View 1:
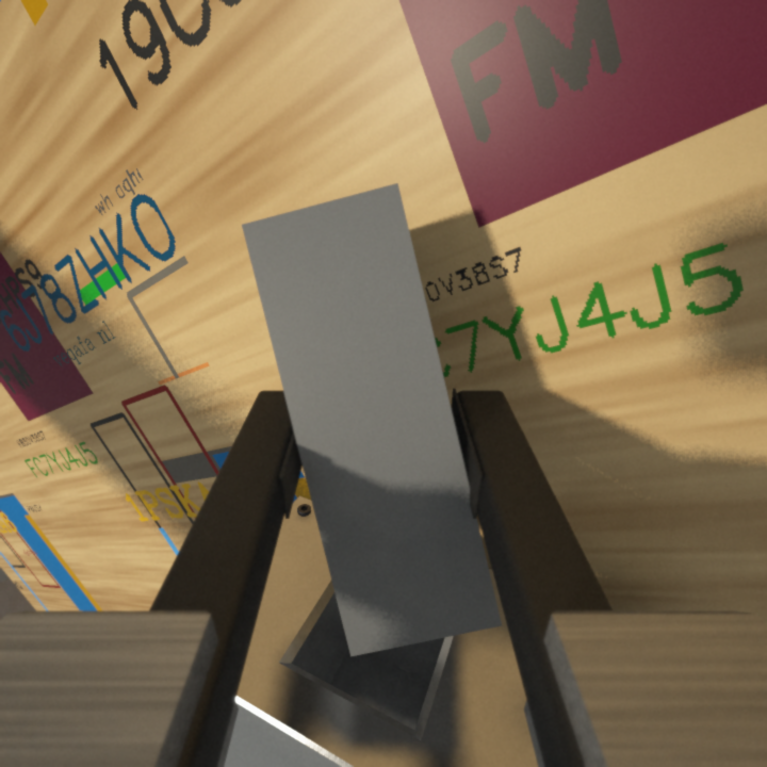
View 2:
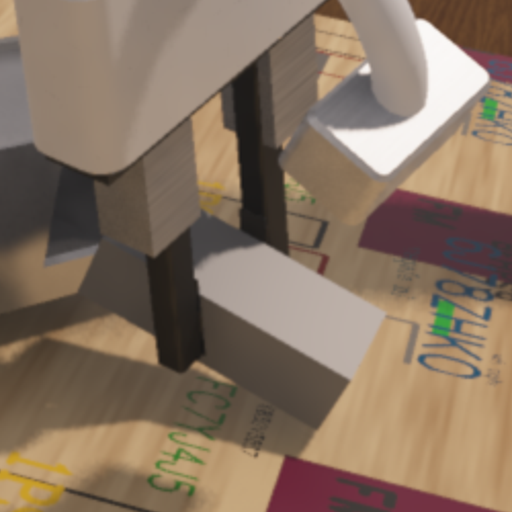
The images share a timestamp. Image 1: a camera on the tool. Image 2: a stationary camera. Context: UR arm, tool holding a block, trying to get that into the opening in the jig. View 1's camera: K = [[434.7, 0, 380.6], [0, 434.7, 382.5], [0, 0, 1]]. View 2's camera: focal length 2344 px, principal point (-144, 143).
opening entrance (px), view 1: (378, 628)
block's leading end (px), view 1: (421, 598)
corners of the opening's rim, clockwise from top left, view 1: (352, 558), (456, 601), (415, 725), (290, 658)
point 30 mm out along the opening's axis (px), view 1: (385, 538)
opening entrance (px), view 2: (89, 207)
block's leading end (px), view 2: (109, 234)
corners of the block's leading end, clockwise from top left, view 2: (142, 175), (116, 230), (76, 292), (102, 238)
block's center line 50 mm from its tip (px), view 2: (262, 321)
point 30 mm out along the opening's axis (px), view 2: (166, 244)
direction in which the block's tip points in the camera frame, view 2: [-0.85, -0.49, 0.18]
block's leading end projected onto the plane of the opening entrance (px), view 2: (68, 214)
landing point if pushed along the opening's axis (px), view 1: (415, 643)
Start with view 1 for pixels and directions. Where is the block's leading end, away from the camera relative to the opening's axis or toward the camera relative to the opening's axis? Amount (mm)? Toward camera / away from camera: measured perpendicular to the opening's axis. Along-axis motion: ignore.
toward, 2.1 mm
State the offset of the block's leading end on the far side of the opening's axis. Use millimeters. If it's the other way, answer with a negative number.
-2.1
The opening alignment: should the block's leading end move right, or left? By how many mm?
left, 8.8 mm
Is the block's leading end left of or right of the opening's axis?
right
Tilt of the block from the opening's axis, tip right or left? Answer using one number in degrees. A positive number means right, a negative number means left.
+19
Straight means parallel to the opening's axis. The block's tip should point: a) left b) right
a
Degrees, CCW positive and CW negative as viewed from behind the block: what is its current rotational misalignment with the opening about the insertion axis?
24°
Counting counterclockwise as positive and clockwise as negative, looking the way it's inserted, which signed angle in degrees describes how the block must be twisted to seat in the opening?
-24°
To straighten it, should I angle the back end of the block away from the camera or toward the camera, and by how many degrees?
Toward the camera, 24 degrees
